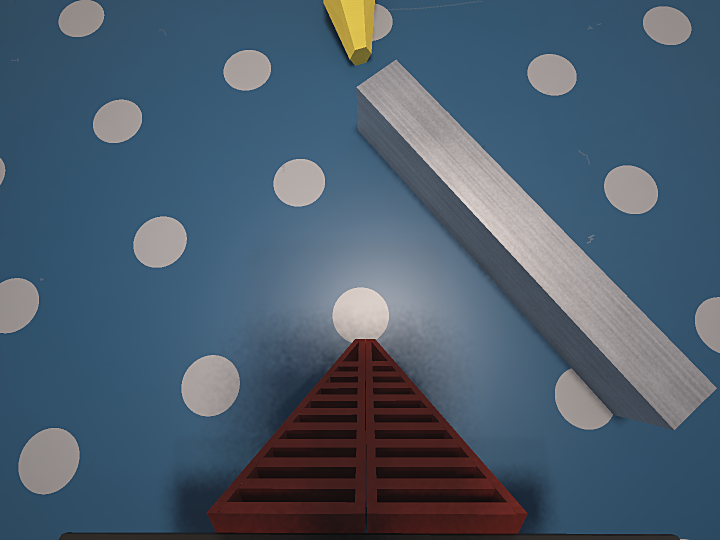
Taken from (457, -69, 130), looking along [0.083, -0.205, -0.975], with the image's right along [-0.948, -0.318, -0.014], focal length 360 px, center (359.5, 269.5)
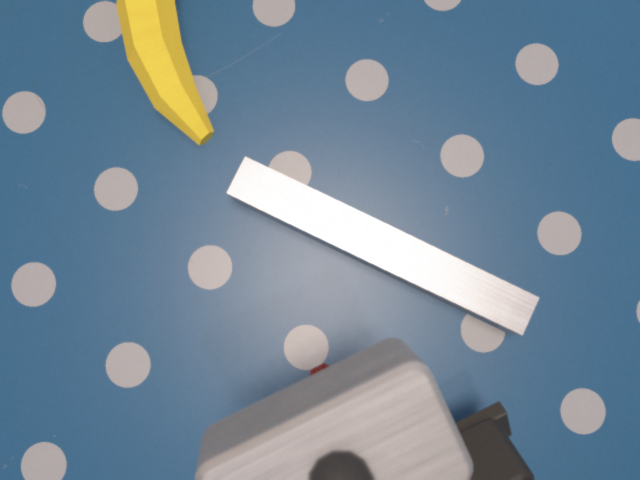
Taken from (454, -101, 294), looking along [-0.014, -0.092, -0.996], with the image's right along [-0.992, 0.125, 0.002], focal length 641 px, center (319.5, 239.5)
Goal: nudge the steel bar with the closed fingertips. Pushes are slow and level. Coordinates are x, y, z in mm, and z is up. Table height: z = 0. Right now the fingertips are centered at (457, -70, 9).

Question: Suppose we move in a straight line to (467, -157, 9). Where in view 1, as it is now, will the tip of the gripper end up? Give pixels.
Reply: (410, 117)

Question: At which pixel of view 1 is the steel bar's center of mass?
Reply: (503, 234)

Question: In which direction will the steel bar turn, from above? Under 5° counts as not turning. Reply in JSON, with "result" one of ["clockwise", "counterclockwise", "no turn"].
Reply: {"result": "clockwise"}
